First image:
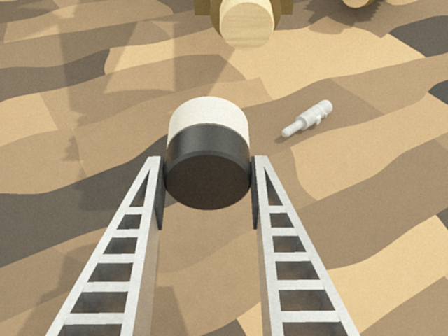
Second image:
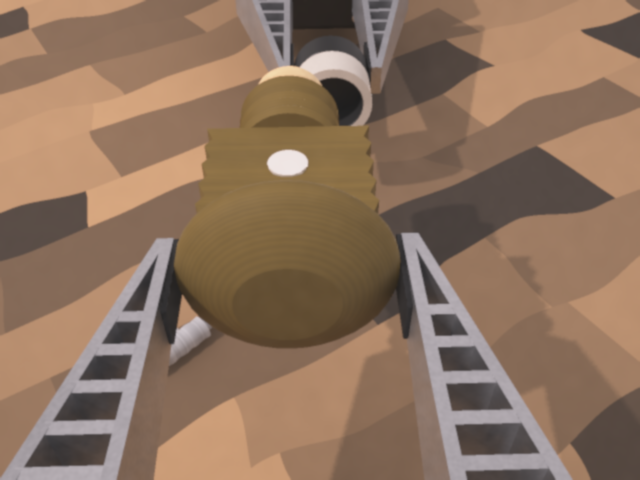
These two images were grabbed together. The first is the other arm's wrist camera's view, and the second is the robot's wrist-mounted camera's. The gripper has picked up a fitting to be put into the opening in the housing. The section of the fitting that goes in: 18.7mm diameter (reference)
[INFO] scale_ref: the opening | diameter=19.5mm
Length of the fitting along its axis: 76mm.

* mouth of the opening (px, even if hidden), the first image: (208,128)
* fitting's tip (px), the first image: (246,27)
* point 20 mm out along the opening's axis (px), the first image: (209,92)
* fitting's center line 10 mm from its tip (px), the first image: (245,14)
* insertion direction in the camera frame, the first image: [0.01, 0.71, -0.70]
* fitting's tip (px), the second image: (290,94)
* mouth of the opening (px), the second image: (332,105)
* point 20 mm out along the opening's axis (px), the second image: (335,139)
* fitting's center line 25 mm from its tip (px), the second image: (289,149)
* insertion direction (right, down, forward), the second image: [-0.03, -0.67, 0.74]
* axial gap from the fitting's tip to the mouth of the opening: 28.8 mm
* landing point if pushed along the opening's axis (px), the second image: (290,47)
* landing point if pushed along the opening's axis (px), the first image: (251,75)

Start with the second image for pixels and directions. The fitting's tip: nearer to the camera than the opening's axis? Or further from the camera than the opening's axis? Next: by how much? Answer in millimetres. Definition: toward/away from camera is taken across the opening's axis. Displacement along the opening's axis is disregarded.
nearer, 20.9 mm

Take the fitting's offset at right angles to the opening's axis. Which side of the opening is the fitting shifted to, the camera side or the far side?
The camera side, 20.9 mm.

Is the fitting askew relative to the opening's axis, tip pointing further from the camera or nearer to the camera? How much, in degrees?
nearer, 2.5°

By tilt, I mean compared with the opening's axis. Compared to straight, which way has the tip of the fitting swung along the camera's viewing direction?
Toward the camera

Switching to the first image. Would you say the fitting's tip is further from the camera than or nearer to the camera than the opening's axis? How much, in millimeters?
nearer, 20.2 mm

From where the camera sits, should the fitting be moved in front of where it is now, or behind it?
behind
